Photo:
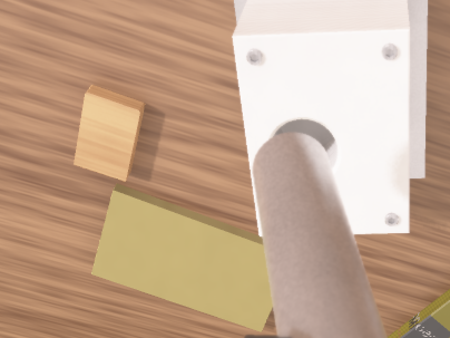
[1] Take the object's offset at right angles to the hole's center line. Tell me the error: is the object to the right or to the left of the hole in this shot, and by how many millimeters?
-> To the left, 2.6 millimeters
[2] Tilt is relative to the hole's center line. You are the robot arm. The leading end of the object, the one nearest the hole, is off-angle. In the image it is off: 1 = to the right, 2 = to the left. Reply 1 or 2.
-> 2
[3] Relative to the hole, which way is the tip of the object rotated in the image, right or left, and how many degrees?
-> Left, 11 degrees
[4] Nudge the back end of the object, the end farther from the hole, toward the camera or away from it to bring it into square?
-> Away from it
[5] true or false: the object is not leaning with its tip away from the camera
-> false
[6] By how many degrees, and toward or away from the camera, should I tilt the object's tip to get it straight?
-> 3 degrees, toward the camera.
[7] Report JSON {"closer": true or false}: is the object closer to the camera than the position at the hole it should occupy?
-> {"closer": true}
